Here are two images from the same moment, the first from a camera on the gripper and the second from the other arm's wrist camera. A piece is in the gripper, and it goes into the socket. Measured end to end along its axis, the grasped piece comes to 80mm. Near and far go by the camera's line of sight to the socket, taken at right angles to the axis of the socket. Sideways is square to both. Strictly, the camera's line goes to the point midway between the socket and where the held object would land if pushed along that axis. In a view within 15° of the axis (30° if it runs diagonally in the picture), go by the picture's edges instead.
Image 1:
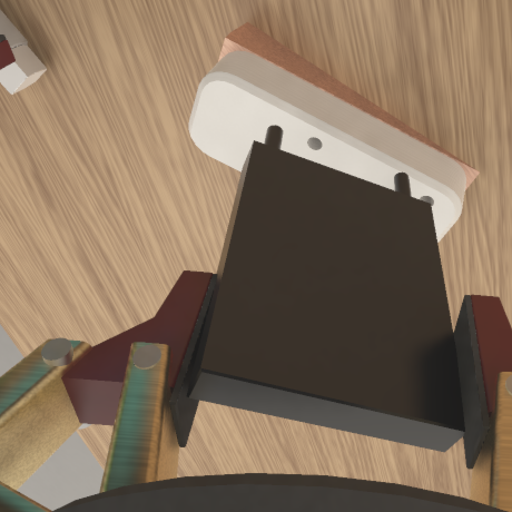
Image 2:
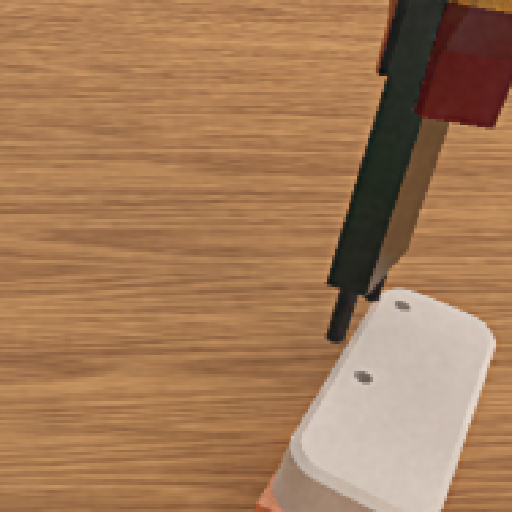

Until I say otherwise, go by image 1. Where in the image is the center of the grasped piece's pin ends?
[340, 154]
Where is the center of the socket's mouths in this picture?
[371, 172]
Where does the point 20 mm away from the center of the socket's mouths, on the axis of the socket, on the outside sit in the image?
[355, 214]
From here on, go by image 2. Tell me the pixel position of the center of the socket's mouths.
[383, 338]
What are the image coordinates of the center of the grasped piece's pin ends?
[353, 318]
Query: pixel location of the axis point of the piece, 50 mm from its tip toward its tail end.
[417, 119]
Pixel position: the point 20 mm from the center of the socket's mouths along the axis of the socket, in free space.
[412, 278]
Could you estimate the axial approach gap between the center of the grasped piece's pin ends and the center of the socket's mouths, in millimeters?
10 mm
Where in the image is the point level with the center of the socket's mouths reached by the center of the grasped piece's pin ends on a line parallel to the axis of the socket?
[341, 346]
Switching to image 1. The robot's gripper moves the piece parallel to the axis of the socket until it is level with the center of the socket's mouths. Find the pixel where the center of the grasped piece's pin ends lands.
[348, 136]
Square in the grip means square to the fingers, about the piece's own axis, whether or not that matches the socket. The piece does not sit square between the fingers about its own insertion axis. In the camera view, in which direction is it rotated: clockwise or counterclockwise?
Clockwise
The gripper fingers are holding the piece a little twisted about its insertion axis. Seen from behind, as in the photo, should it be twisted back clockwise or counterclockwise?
Counterclockwise
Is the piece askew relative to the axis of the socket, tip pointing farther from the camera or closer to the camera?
Farther
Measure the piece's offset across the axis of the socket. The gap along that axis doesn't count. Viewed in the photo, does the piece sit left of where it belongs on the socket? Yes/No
Yes
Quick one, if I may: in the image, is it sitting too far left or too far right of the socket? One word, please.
left
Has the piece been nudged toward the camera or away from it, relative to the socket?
Toward it
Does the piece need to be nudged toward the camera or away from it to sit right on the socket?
Away from it
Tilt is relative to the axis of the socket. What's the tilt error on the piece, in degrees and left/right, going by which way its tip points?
14° left
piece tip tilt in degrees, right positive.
-14
